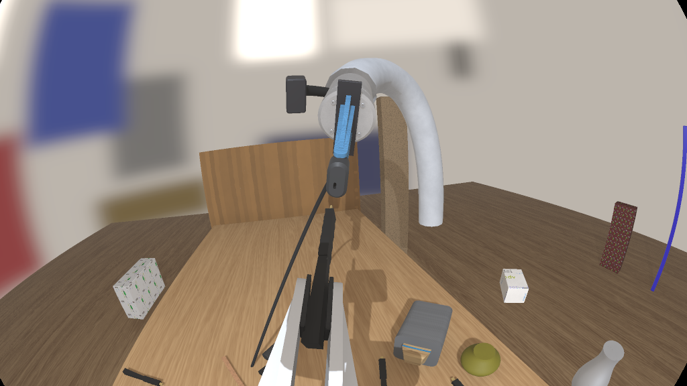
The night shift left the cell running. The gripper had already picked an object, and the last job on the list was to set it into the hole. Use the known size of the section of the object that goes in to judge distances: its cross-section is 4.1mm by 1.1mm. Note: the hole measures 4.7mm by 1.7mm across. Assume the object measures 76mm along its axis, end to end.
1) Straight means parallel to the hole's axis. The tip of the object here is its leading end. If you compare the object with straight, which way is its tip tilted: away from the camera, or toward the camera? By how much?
Toward the camera, 8 degrees
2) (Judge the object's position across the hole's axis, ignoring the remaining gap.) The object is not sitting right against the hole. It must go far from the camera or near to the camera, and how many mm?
Far from the camera, by 1.7 mm.
